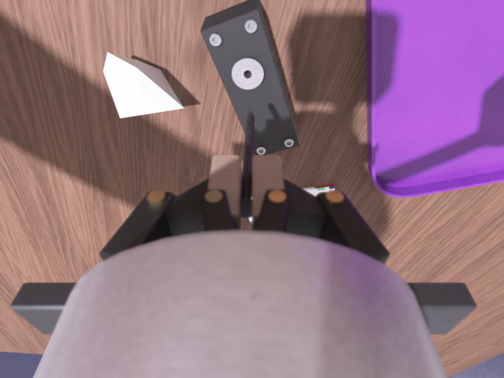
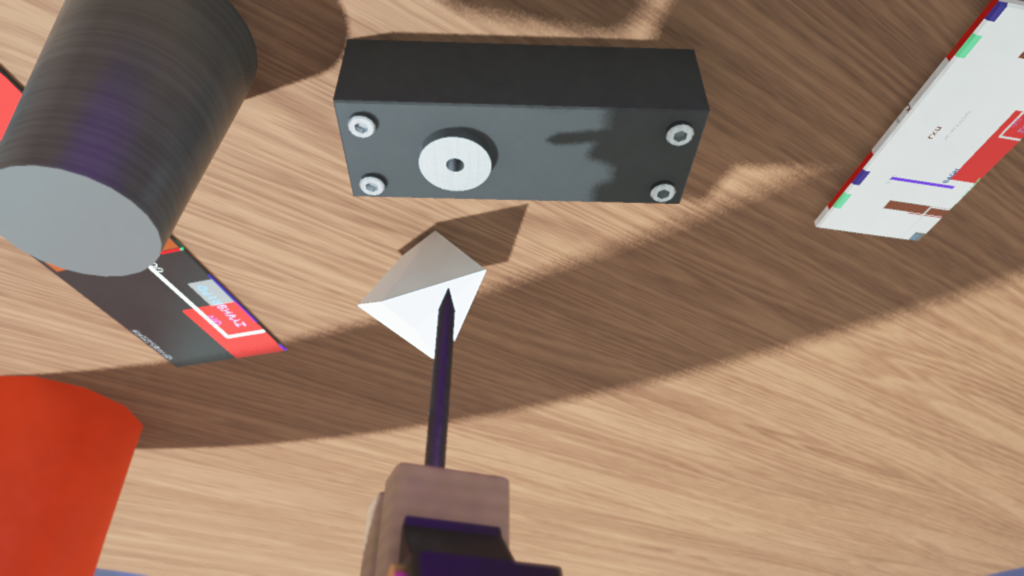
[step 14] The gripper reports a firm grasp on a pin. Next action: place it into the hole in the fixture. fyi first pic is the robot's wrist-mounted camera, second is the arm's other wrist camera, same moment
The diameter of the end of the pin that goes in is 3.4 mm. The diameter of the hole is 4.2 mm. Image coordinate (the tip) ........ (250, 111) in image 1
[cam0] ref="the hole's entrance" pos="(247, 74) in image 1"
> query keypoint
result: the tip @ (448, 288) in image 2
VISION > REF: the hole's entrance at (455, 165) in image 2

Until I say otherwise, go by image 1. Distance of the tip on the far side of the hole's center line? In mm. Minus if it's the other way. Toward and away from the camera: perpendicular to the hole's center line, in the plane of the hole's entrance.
0.0
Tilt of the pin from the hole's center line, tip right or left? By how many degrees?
right, 1 degree
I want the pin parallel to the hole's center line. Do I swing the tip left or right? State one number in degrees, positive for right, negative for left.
-1
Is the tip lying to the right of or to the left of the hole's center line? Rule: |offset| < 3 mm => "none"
none
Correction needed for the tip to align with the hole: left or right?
left
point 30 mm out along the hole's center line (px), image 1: (247, 104)
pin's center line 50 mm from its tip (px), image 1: (246, 195)
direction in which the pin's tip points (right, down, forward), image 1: [0.02, -0.70, 0.72]
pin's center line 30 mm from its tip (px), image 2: (437, 433)
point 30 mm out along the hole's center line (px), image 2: (447, 269)
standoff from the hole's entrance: 35.8 mm
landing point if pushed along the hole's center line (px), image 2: (457, 160)
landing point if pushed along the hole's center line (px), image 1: (250, 74)
